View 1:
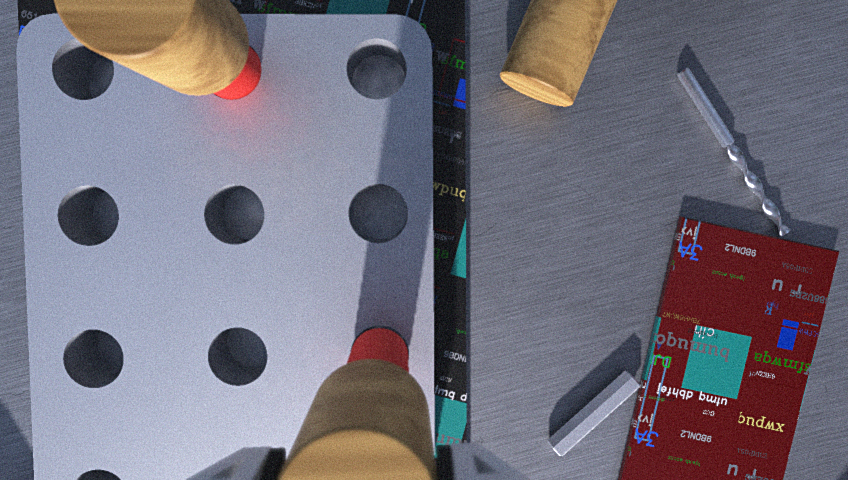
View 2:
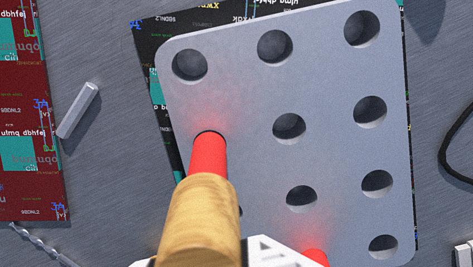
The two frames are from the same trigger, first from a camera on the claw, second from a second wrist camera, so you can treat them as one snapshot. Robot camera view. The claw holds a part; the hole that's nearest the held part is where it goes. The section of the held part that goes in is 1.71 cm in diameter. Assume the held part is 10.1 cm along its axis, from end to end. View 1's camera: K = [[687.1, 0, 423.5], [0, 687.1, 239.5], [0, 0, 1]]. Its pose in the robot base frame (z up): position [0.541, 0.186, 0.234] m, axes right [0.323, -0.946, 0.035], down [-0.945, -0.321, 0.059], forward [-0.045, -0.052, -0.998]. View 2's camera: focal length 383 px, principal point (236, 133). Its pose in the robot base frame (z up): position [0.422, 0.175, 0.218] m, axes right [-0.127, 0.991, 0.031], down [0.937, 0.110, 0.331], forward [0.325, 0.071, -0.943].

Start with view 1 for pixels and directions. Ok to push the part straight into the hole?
Yes. It's lined up and straight, so guide it straight in.
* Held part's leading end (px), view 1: (379, 356)
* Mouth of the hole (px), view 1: (379, 354)
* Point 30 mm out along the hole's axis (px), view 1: (376, 381)
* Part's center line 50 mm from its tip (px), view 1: (371, 407)
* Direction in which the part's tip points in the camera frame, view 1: [-0.03, -0.06, 1.00]
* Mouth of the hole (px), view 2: (209, 145)
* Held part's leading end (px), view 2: (209, 147)
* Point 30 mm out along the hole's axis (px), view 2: (207, 169)
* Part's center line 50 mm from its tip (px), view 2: (205, 194)
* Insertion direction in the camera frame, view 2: [-0.03, -0.33, 0.94]
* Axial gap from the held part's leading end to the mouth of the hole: 2.7 mm
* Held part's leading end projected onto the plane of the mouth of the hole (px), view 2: (209, 145)
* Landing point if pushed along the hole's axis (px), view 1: (379, 354)
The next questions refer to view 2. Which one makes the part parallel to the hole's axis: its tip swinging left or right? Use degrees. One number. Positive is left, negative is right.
-0.3
